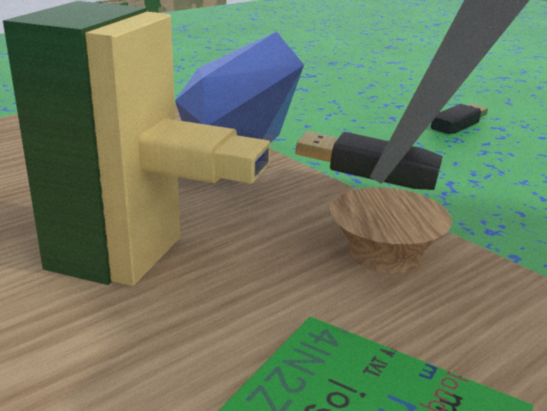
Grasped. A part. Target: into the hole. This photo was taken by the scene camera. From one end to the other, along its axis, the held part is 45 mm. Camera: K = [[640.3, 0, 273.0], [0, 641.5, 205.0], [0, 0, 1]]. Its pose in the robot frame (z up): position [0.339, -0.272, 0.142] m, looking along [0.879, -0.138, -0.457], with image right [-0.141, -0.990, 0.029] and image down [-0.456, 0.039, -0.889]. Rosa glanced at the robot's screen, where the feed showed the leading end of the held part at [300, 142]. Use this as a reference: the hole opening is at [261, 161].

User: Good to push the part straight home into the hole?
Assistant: Not yet. Swing the part's tail end 3.6 degrees up in the image and 2.3 degrees toward the camera, pivoting on its tip. Turn it 2.3 degrees counterclockwise, as seen from its tail end. Shift the part 8 mm down in the image and 5 mm toward the camera. Then slide it straight in.
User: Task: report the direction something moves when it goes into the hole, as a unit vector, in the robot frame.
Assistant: [0.46, 0.89, 0.00]
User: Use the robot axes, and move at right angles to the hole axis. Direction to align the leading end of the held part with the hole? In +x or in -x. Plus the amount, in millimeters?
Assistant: -x, 7 mm
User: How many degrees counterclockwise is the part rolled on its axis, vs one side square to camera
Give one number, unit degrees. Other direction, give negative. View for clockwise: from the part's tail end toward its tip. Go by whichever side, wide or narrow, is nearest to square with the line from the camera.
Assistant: 20.9
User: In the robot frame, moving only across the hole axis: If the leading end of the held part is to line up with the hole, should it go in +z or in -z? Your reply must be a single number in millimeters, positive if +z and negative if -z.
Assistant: -6
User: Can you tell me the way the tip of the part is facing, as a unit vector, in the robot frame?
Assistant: [0.45, 0.89, 0.07]
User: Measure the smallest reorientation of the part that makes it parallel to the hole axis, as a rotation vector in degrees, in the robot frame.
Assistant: [-4, 2, -1]
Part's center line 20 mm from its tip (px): [360, 155]
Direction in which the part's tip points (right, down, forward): [-0.94, -0.23, 0.24]
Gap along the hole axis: 11 mm
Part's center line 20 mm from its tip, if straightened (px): [360, 151]
